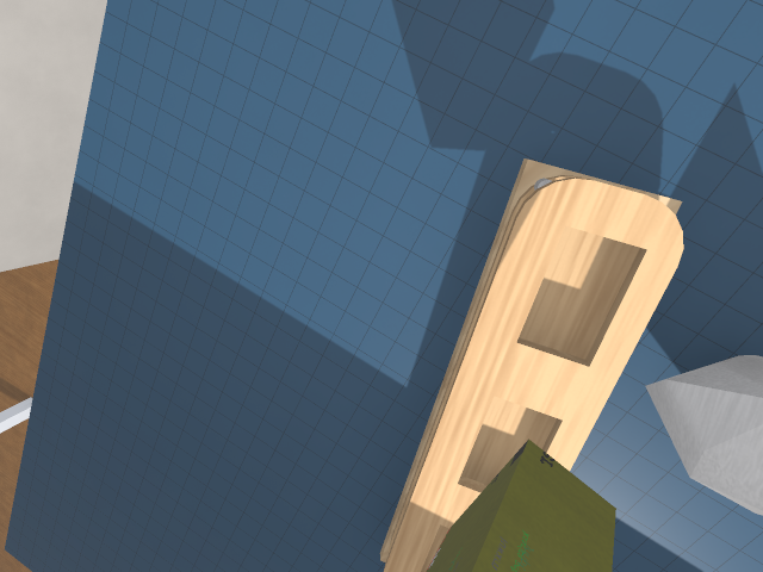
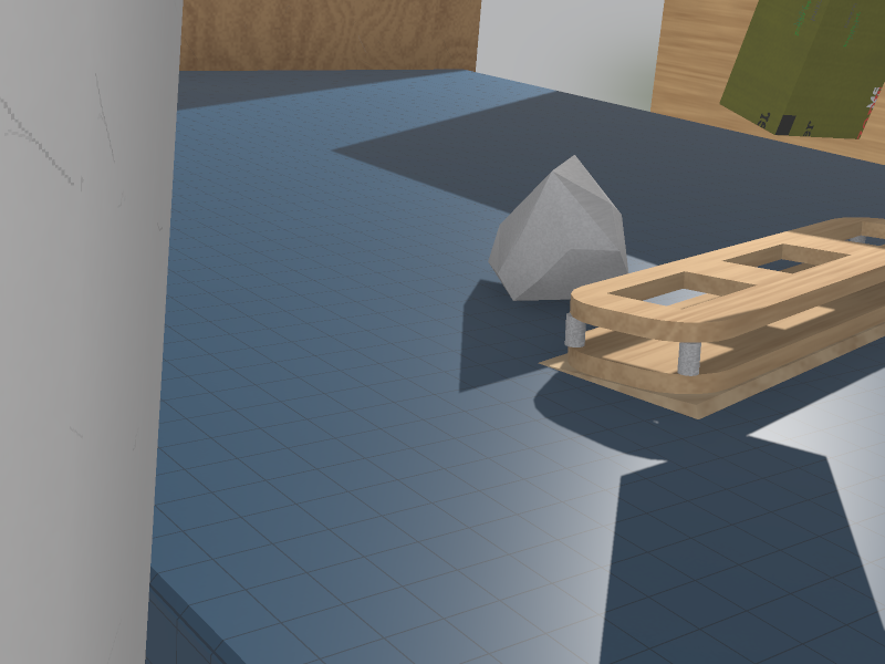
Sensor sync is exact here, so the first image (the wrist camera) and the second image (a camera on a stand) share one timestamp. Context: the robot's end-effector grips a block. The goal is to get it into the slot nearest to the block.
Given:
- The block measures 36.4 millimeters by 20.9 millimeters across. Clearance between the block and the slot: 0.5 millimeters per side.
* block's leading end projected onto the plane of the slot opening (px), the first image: (512, 419)
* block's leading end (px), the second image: (789, 121)
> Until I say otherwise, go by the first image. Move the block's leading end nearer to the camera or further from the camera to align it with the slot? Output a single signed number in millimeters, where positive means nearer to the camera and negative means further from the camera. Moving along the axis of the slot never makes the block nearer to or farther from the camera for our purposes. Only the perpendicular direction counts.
-13
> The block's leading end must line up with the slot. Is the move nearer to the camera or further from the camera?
further
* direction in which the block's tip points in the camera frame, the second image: [-0.26, 0.86, 0.43]
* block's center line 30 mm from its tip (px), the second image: (833, 15)
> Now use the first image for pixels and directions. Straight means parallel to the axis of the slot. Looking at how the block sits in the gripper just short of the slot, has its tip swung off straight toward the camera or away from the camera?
Its tip has swung 6.9° away from the camera.
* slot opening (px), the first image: (507, 453)
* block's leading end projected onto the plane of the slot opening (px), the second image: (776, 266)
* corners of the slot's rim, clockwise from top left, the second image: (721, 261), (783, 243), (851, 254), (792, 273)
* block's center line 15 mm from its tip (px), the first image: (507, 566)
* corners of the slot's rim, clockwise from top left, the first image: (494, 396), (562, 420), (519, 507), (457, 483)
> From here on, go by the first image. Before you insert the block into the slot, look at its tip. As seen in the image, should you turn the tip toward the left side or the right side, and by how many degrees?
The left side, 16.7 degrees
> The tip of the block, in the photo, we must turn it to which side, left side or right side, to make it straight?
left
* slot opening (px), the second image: (787, 257)
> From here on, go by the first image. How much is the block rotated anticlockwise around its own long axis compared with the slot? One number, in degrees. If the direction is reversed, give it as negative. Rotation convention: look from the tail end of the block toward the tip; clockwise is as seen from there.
-12.4
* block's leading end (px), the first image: (523, 519)
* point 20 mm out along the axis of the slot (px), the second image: (794, 189)
